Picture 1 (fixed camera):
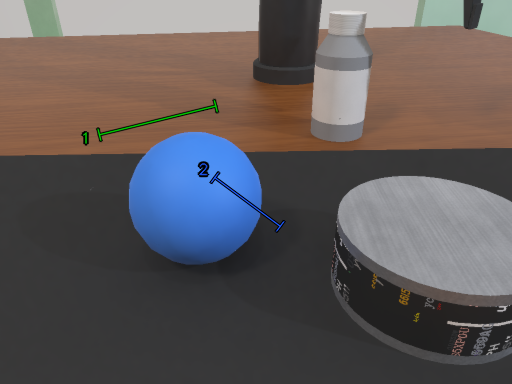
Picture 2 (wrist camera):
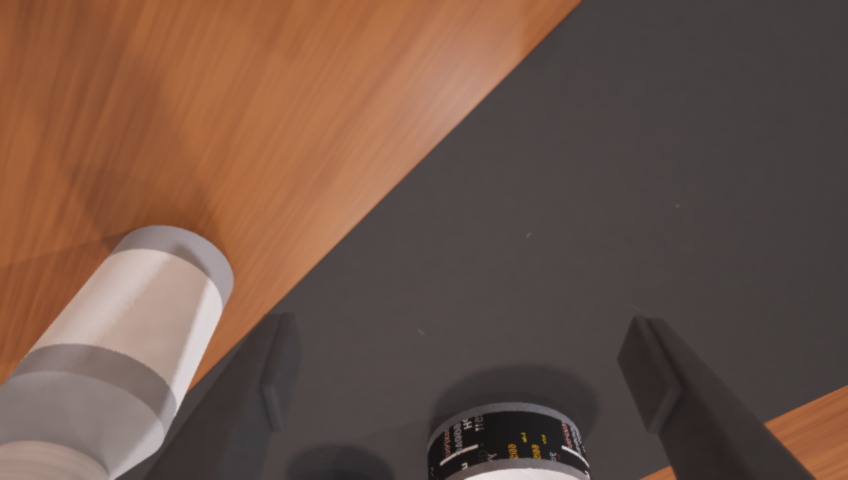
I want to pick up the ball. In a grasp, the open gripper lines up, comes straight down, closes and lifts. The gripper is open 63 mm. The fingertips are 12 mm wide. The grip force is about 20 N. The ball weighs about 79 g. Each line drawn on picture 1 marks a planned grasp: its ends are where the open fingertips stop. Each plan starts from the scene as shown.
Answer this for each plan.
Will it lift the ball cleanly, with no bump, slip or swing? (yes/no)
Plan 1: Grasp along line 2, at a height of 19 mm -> no
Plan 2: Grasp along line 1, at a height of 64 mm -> no
